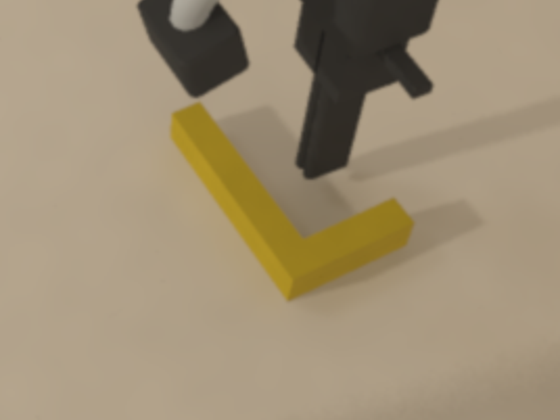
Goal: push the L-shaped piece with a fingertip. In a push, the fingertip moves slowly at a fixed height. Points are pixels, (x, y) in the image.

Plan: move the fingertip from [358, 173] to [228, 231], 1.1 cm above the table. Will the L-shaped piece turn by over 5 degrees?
No
